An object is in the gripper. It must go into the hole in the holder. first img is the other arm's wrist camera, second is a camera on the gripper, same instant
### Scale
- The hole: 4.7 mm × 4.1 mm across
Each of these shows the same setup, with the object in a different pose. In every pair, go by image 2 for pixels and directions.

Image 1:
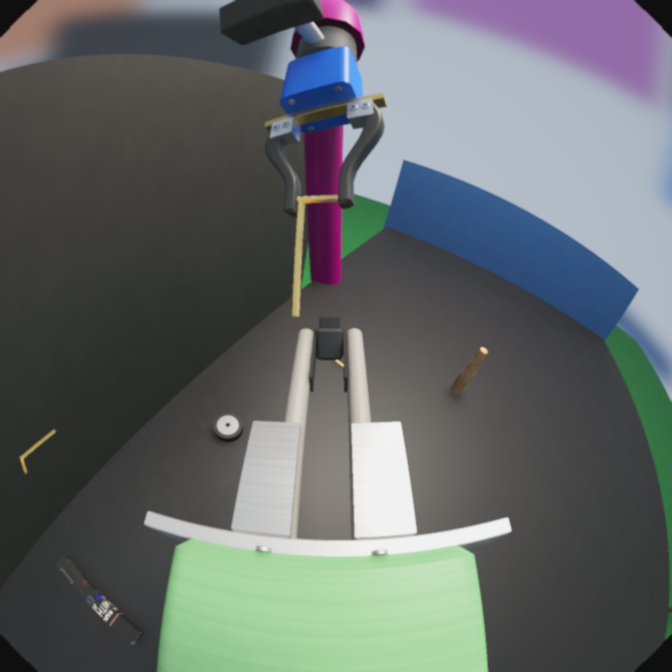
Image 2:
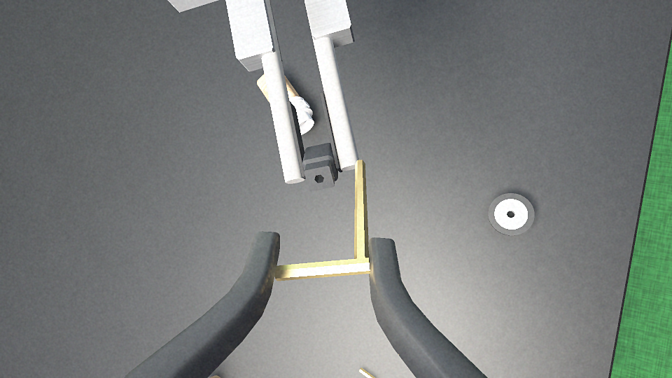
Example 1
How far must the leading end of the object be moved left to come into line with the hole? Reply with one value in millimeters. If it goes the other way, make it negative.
18
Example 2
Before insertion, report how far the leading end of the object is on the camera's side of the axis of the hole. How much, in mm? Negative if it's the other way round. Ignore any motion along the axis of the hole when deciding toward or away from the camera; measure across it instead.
9
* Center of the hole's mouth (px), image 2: (319, 178)
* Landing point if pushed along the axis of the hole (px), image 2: (360, 163)

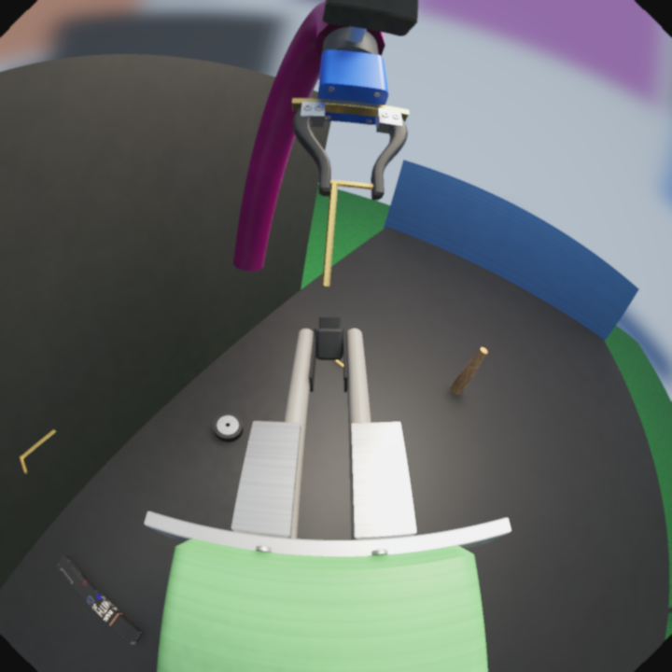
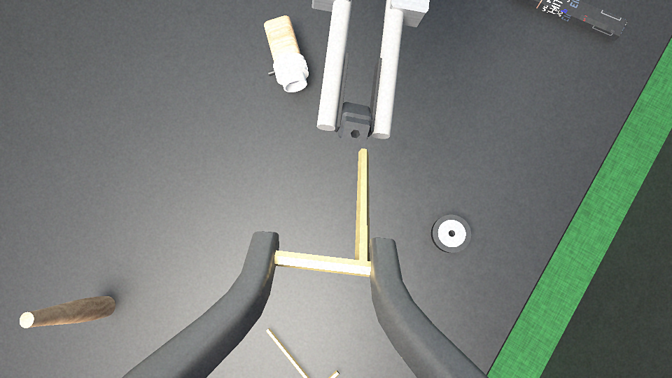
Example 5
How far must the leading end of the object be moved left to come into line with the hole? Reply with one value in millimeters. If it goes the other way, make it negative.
3
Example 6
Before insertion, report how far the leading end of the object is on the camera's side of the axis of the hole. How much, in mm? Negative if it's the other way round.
-1
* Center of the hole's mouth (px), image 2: (355, 133)
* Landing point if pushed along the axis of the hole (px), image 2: (361, 135)

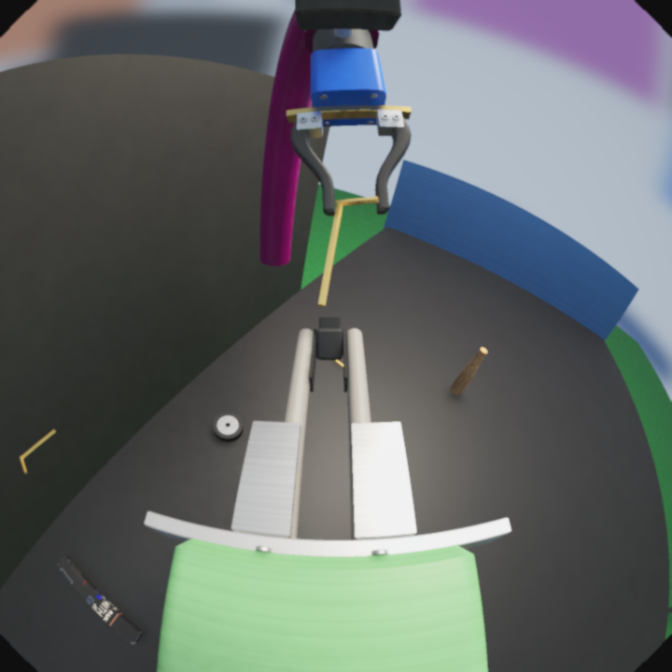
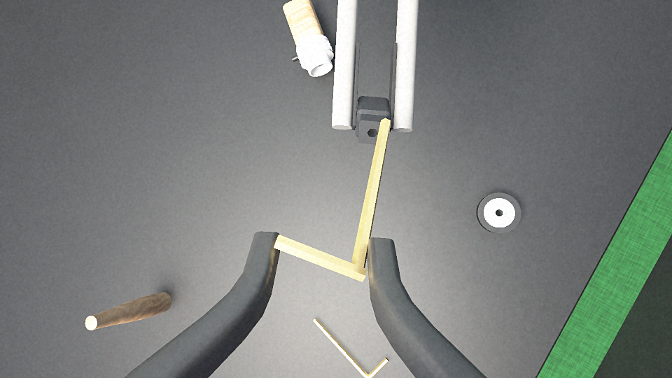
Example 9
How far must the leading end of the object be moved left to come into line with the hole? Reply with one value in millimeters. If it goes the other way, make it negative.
6
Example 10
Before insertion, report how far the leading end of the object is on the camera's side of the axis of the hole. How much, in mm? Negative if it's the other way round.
8
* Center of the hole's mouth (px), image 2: (372, 133)
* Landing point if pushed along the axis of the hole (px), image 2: (385, 115)

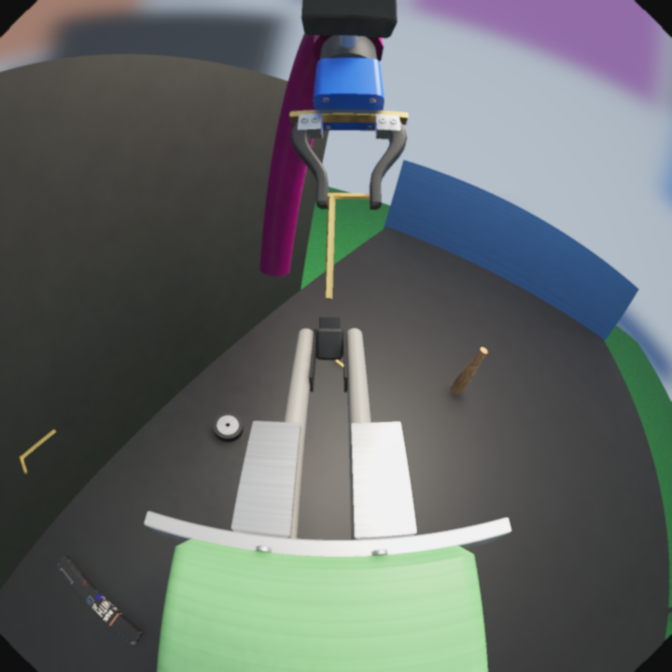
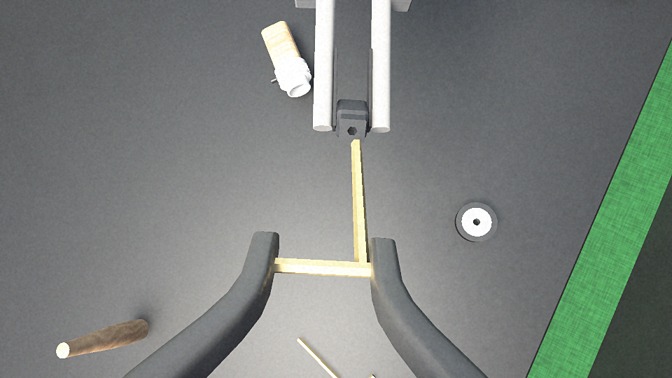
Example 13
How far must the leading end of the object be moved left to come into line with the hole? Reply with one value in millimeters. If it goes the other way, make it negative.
1
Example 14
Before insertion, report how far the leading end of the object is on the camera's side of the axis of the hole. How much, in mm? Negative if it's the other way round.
-1
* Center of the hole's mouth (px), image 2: (352, 131)
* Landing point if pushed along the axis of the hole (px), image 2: (355, 132)

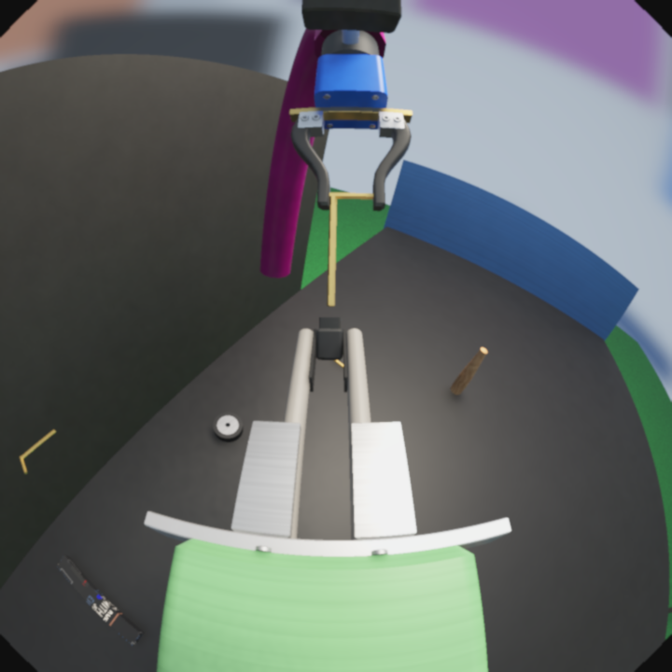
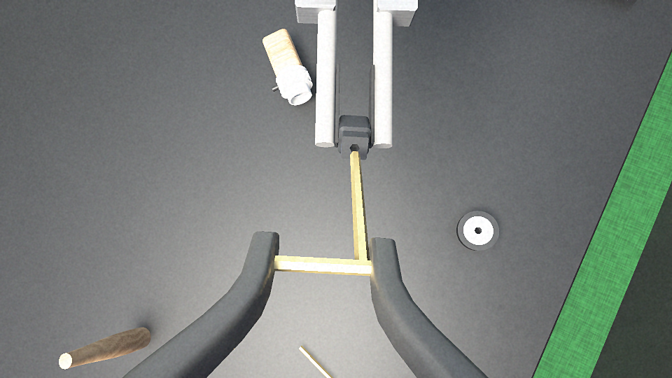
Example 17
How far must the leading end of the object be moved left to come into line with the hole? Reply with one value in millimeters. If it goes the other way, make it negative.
0
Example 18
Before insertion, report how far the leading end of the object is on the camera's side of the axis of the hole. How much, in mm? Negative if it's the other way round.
0
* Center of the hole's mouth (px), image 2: (354, 148)
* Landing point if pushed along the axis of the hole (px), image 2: (354, 148)
